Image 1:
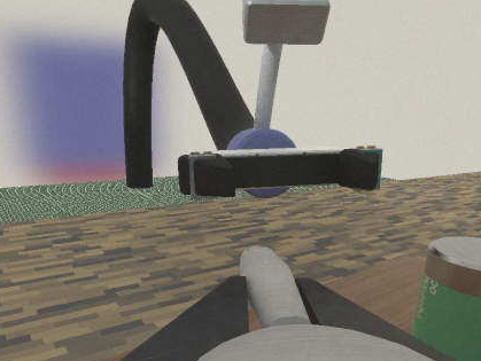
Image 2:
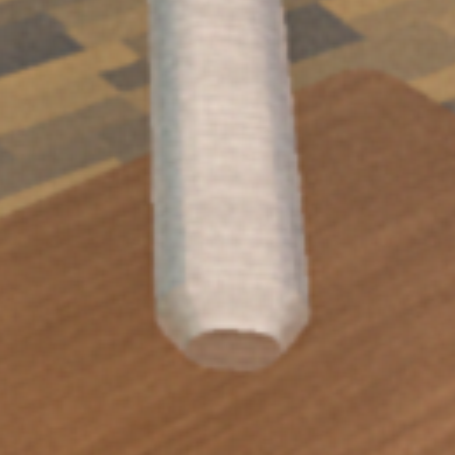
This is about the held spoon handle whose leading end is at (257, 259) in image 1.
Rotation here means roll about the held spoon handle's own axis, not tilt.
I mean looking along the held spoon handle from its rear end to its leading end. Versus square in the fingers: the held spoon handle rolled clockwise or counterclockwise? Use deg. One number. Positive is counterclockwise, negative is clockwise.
5
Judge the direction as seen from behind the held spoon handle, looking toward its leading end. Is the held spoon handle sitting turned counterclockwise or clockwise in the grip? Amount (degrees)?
5 deg counterclockwise
